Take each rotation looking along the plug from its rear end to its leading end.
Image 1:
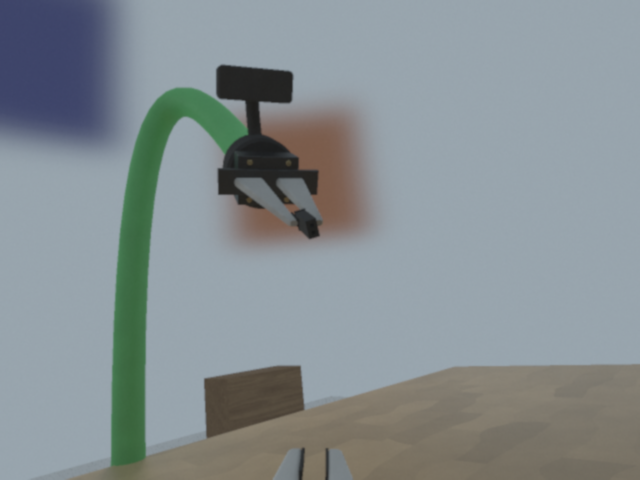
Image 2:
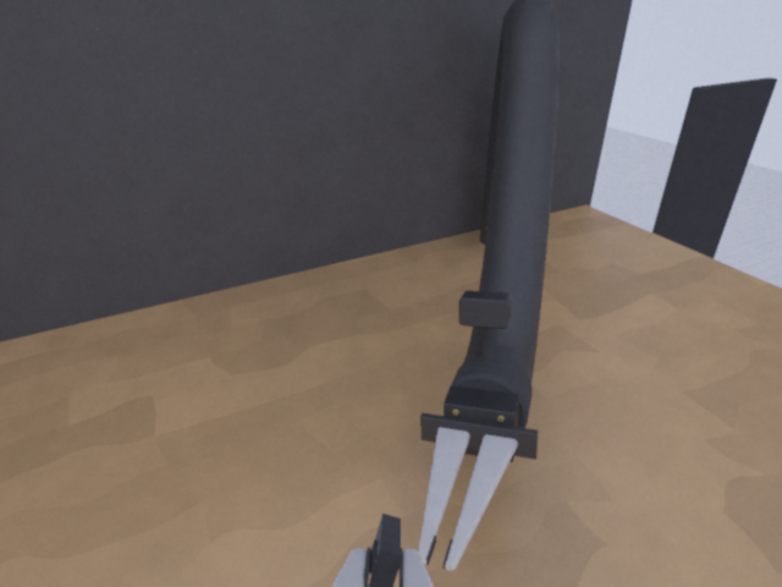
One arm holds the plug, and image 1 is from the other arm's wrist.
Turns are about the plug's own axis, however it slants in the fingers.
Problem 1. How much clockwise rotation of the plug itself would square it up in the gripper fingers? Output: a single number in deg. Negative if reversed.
-15.9
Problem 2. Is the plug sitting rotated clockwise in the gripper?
Yes
